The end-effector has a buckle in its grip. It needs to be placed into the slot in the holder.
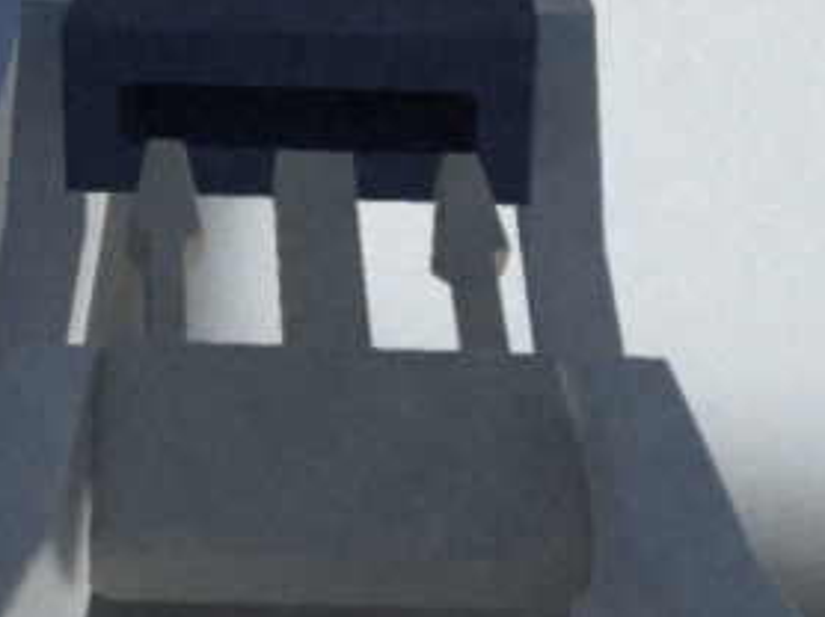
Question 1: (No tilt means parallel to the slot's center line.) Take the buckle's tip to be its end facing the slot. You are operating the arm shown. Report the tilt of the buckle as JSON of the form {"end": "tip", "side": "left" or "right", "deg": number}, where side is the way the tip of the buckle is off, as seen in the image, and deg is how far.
{"end": "tip", "side": "left", "deg": 8}

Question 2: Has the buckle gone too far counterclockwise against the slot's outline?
No

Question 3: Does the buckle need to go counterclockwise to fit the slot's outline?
Yes

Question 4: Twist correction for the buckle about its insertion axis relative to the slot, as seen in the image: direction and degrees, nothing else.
counterclockwise 6°

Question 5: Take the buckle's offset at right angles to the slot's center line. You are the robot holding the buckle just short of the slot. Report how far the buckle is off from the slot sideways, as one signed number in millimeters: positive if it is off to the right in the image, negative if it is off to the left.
+2 mm

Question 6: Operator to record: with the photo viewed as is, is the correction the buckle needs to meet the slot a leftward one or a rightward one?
Leftward

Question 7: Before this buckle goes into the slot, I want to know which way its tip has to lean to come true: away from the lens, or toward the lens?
Away from the lens

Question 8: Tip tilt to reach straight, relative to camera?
19° away from the camera.

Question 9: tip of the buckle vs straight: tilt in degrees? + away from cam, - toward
-19°

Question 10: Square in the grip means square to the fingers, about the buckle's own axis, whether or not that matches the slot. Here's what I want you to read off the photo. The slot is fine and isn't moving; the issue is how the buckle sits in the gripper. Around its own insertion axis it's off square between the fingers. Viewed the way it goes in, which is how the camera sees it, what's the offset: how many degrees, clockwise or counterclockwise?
7 degrees clockwise

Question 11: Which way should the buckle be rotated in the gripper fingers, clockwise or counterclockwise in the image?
Counterclockwise

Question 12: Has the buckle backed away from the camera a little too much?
No

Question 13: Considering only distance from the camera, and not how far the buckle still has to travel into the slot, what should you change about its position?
Move it farther from the camera

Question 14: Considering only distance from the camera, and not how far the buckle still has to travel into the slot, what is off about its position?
It is too close to the camera
